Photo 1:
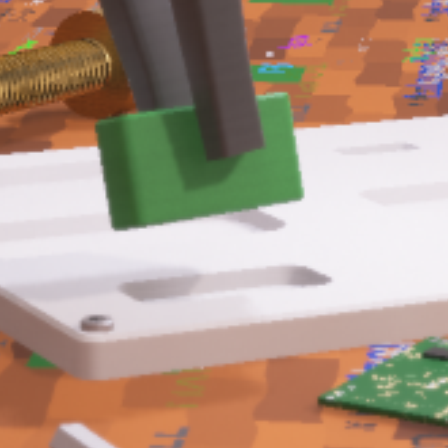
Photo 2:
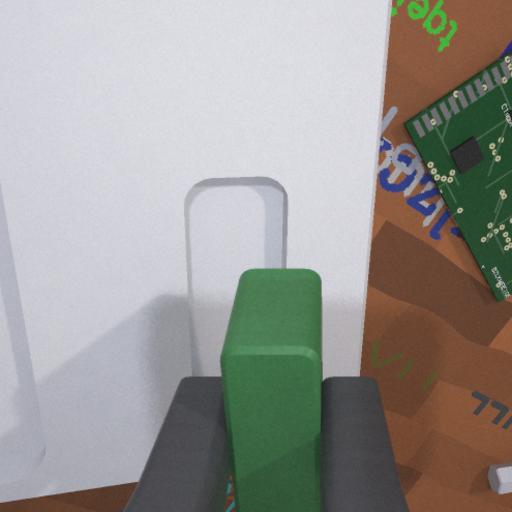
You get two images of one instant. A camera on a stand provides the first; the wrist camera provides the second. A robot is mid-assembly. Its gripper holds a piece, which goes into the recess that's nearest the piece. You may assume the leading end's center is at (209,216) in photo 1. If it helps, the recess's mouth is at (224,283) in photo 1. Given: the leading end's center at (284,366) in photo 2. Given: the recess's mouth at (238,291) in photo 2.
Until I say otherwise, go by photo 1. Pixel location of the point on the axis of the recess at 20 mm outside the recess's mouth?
(226,188)

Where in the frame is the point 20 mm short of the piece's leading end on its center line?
(193,117)

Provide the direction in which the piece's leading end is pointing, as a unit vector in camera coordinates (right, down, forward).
[0.16, 0.98, 0.12]

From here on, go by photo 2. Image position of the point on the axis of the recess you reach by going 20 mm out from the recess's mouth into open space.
(255,349)

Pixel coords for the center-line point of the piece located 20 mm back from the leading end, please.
(276,450)

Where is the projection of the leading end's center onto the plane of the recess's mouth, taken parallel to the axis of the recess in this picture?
(267,319)

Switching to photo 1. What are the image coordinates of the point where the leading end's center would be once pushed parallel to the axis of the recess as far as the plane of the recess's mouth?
(208,293)

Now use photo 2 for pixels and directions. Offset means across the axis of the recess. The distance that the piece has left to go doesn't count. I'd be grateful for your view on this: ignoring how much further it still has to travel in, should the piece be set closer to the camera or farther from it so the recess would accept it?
closer

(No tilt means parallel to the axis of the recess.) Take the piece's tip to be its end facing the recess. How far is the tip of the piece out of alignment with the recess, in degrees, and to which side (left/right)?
16 degrees, right

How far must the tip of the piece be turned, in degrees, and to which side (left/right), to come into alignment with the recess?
16 degrees, left

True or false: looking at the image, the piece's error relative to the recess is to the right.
True

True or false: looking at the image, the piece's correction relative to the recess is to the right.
False

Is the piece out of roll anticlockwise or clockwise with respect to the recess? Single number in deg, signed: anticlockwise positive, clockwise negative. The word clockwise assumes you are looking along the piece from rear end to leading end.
3
